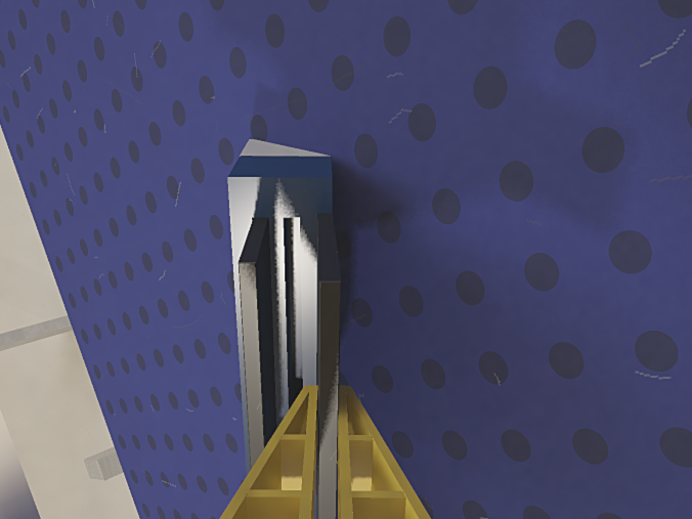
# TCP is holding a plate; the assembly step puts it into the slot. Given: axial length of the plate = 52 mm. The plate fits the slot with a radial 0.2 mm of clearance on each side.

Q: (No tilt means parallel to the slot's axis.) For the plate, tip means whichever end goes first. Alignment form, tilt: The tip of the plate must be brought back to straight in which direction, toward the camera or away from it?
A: The tip must be brought back 3° toward the camera.
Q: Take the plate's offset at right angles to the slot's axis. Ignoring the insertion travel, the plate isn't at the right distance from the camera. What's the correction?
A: Move it farther from the camera.
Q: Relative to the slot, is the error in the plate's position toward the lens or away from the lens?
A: Toward the lens
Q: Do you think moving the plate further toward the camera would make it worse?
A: Yes
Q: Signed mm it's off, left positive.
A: -7.3 mm
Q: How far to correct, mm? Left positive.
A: 7.3 mm
